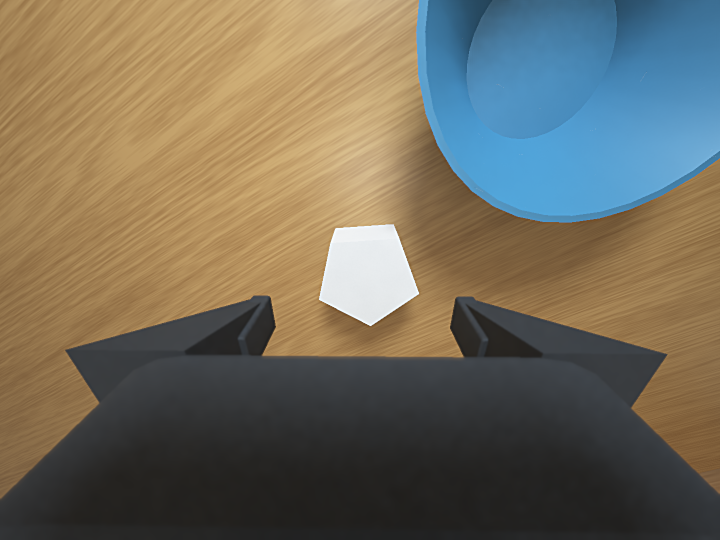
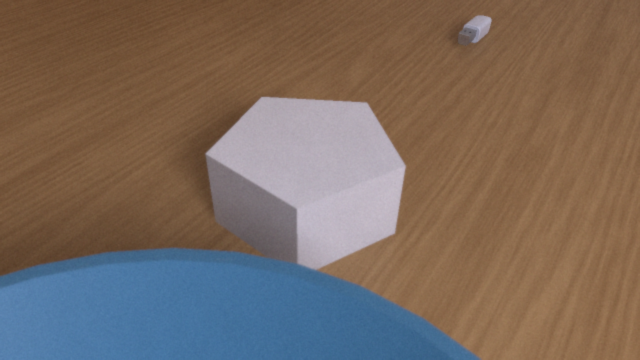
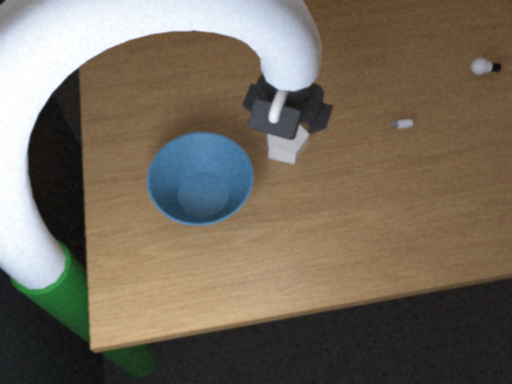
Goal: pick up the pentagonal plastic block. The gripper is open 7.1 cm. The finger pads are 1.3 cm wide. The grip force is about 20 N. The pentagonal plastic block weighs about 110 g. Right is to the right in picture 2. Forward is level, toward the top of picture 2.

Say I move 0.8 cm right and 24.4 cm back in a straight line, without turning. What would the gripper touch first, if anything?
Nothing
